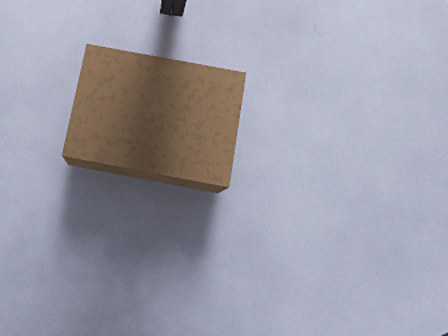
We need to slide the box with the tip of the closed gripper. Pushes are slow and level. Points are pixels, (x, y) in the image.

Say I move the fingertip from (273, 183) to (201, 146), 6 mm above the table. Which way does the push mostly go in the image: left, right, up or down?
left

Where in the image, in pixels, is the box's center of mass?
(154, 120)

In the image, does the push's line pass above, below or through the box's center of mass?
Through it

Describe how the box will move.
It slides along with almost no turn.
